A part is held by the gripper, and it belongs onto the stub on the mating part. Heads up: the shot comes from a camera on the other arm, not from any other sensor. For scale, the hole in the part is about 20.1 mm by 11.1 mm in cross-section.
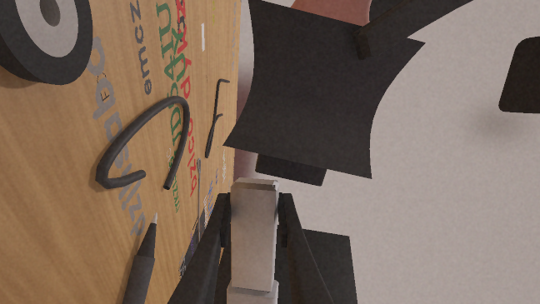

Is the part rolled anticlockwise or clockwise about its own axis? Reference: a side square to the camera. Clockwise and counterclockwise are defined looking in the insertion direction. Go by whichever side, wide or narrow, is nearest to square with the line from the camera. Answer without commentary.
anticlockwise
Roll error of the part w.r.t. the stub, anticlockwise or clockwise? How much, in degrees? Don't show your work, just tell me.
8.2 degrees anticlockwise
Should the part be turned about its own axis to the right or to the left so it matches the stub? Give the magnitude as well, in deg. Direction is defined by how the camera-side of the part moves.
8.2 degrees left
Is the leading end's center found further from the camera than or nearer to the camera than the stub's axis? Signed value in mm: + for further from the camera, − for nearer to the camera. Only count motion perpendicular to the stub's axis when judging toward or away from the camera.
-1
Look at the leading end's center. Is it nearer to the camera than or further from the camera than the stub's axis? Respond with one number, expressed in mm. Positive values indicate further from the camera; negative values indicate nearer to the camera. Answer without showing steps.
-1
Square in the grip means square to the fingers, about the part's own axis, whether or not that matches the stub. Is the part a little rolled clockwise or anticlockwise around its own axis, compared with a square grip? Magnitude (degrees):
24.7 degrees clockwise
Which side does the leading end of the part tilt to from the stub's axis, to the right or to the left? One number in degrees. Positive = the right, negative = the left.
-10.8
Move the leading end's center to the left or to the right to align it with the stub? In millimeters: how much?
13 mm left
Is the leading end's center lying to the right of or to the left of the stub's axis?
right
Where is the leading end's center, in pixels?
(287, 173)
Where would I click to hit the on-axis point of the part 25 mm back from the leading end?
(303, 111)
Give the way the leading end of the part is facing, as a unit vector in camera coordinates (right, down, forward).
[-0.22, 0.89, 0.40]
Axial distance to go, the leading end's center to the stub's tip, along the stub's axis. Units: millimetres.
4 mm
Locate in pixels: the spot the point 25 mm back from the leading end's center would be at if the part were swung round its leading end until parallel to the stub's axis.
(291, 109)
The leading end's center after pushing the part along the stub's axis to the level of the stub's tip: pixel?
(286, 183)
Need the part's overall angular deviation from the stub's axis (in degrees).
10.9
